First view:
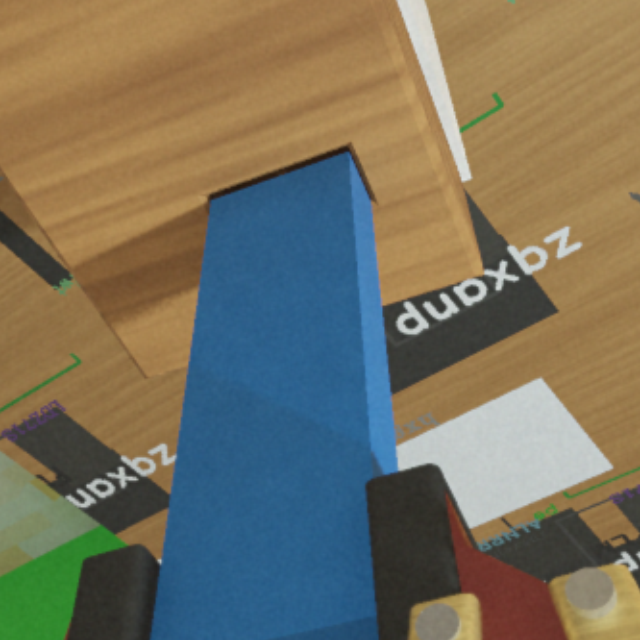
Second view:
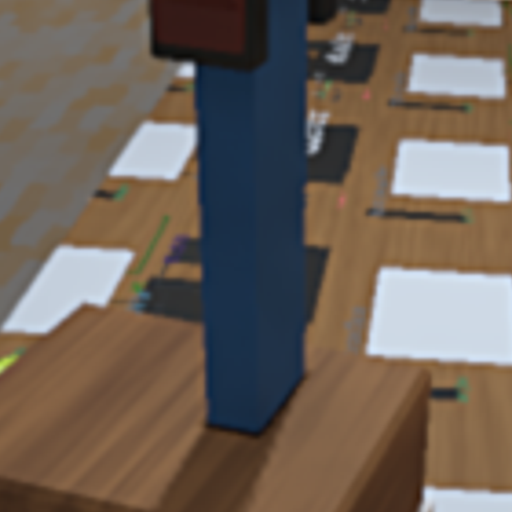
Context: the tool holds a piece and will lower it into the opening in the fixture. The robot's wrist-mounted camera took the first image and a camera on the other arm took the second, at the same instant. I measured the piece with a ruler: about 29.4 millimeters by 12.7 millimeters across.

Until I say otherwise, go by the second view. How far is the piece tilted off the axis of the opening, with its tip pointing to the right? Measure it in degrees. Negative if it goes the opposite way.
0
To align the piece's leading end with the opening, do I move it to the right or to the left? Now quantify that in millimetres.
left, 0.3 mm
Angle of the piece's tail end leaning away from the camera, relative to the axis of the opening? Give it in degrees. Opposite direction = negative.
0
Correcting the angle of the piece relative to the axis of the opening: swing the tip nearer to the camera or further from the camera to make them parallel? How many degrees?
0 degrees
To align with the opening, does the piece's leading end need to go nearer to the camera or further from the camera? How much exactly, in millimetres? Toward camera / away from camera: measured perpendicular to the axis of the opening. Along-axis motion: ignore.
nearer, 0.3 mm
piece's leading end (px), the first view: [291, 201]
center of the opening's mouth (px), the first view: [288, 201]
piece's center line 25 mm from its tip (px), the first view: [289, 277]
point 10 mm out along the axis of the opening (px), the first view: [288, 229]
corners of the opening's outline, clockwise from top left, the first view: [204, 198], [348, 147], [372, 203], [234, 250]
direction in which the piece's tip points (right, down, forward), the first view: [0.02, -0.62, 0.79]
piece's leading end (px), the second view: [257, 396]
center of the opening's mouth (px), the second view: [256, 397]
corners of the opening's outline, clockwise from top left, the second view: [254, 362], [307, 373], [258, 436], [201, 424]
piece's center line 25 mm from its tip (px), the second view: [256, 301]
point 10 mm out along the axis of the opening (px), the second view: [256, 360]
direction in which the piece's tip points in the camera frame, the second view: [-0.05, 0.87, 0.49]
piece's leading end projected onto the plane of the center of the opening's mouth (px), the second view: [257, 397]
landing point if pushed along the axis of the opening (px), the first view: [291, 201]
